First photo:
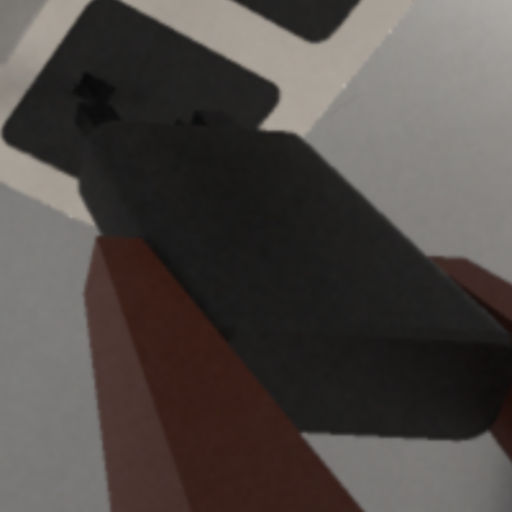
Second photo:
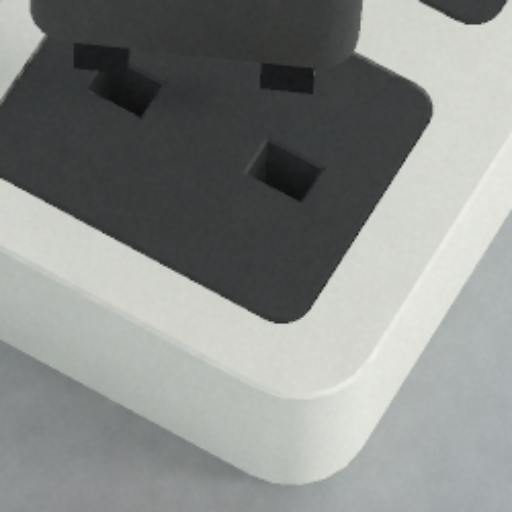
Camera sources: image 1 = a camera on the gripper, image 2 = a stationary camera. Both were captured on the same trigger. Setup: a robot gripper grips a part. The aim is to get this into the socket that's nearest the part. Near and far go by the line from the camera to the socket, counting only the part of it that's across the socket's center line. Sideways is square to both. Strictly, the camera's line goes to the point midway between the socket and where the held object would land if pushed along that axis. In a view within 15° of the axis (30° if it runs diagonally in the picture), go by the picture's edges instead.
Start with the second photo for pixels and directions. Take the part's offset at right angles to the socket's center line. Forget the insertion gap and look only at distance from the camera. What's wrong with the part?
Too far from the camera.
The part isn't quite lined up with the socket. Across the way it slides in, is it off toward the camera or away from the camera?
away
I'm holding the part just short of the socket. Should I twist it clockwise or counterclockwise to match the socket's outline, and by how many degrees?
Clockwise, 24 degrees.
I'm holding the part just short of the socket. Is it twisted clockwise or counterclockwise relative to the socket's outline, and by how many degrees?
Counterclockwise, 24 degrees.
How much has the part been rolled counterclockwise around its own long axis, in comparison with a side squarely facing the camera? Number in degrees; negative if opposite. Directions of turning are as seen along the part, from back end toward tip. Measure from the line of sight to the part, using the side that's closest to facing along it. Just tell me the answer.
-4
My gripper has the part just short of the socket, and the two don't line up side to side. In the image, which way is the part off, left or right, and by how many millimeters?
Left, 1.4 mm
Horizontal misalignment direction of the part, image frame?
left
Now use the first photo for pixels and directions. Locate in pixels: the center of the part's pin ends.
[149, 115]
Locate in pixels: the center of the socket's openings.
[140, 115]
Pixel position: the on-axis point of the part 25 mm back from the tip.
[209, 192]
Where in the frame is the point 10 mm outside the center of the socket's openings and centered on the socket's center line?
[160, 141]
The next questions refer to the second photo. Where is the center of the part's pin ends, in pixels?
[195, 68]
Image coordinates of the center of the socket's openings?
[204, 127]
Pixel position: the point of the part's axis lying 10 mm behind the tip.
[196, 27]
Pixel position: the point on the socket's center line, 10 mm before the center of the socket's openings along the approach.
[206, 87]
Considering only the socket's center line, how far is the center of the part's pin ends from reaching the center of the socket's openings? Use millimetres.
7.3 mm
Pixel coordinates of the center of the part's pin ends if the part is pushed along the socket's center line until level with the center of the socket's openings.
[193, 97]
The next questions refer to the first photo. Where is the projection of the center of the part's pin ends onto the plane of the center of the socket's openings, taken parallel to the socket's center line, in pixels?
[135, 97]
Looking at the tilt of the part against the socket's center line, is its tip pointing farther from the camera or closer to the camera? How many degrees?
0°
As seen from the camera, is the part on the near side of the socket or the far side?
near
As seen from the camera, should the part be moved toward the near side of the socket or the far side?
far
